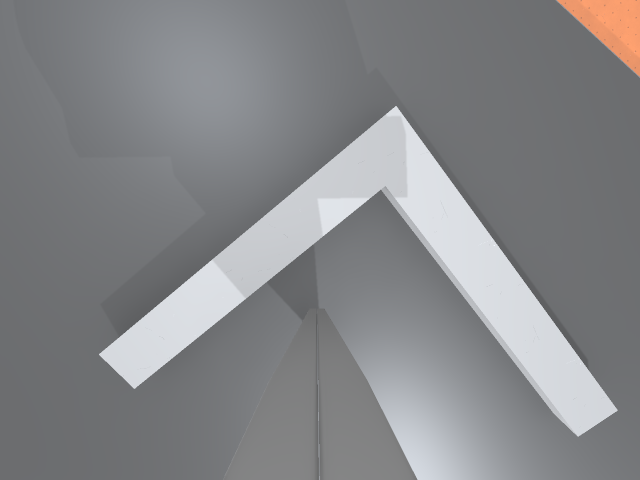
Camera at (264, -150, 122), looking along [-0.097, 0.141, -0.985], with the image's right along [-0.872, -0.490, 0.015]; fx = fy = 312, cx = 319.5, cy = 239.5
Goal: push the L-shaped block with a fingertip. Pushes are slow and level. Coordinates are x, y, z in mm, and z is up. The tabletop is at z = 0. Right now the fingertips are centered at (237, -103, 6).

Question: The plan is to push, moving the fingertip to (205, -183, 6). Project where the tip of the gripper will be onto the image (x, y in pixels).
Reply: (498, 187)

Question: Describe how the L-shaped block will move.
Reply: It slides along with almost no turn.
